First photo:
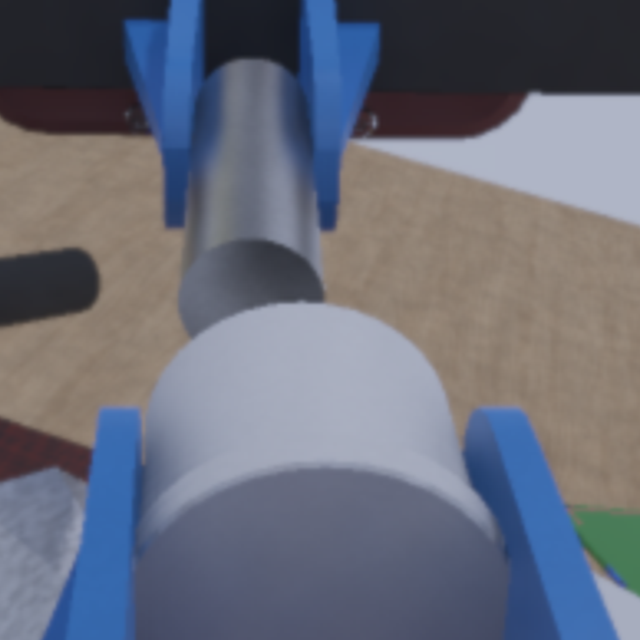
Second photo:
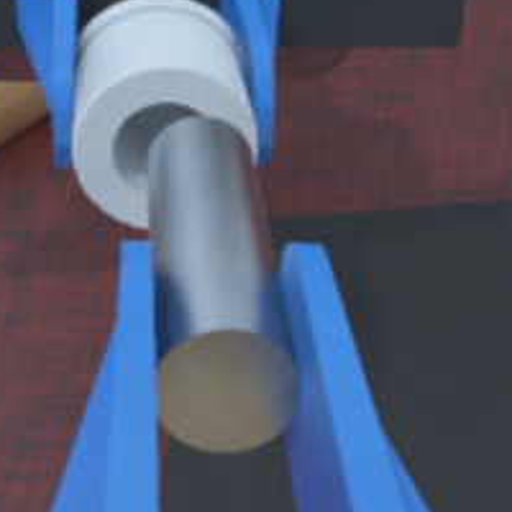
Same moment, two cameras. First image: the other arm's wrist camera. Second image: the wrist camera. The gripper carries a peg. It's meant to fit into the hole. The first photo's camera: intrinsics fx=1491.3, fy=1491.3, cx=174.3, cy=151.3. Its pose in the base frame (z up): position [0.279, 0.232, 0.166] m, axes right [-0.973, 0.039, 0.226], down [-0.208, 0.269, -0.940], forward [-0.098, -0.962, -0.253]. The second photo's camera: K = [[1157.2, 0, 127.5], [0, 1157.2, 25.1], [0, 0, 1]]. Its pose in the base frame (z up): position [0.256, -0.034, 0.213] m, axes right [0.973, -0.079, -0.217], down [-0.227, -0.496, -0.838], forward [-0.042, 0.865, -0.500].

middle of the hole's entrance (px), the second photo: (166, 151)
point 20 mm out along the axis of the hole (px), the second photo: (175, 221)
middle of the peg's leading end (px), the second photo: (200, 164)
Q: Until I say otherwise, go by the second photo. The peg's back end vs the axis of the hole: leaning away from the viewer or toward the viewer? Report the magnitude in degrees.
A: 1° toward
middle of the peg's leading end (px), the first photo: (251, 303)
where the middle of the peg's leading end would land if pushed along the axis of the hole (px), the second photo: (191, 118)
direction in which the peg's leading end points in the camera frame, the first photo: [-0.05, 0.42, -0.91]
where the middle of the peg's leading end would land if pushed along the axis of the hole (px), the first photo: (257, 382)
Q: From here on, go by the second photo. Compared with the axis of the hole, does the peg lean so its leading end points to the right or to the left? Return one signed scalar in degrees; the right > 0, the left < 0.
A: 2
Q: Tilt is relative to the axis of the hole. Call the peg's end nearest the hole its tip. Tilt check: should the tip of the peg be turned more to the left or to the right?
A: left
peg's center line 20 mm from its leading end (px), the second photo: (209, 241)
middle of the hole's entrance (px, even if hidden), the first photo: (296, 433)
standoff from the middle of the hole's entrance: 14 mm
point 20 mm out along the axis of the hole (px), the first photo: (284, 323)
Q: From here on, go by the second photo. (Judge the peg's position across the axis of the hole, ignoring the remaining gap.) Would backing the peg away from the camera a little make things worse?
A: No
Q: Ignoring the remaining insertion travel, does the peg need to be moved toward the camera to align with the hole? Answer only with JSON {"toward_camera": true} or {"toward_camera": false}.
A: {"toward_camera": false}
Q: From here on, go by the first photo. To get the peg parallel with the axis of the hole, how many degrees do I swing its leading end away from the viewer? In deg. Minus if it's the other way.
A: -1
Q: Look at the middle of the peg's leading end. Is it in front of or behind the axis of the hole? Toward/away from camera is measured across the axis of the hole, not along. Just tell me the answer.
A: in front
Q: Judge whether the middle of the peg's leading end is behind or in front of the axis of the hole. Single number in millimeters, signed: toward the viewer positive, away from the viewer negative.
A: 6
